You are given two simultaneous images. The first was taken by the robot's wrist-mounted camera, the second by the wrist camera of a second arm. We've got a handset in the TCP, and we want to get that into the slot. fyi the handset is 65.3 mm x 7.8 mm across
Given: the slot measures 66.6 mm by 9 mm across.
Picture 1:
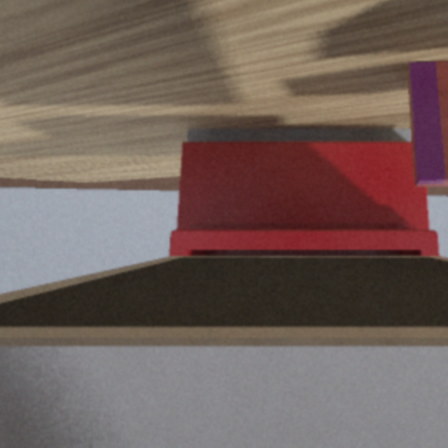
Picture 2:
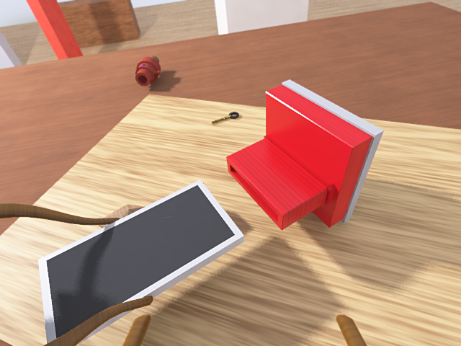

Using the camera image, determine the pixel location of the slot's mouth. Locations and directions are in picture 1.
(304, 266)

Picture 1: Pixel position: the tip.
(305, 273)

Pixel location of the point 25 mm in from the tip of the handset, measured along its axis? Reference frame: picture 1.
(307, 281)

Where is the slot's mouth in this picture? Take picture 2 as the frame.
(251, 190)

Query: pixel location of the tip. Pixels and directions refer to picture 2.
(221, 207)

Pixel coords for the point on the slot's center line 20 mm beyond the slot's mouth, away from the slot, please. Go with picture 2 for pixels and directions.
(230, 202)

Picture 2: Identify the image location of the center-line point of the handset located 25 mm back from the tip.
(191, 223)

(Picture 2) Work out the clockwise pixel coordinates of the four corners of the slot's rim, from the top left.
(229, 163), (278, 215), (277, 222), (230, 171)

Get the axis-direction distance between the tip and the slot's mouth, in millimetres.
29

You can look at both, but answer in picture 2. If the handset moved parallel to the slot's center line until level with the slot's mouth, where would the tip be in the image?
(251, 190)

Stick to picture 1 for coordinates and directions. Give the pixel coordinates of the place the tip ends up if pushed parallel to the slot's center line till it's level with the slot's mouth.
(304, 266)

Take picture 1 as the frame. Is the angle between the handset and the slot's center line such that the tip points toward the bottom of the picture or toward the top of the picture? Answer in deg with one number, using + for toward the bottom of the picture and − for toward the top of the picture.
0
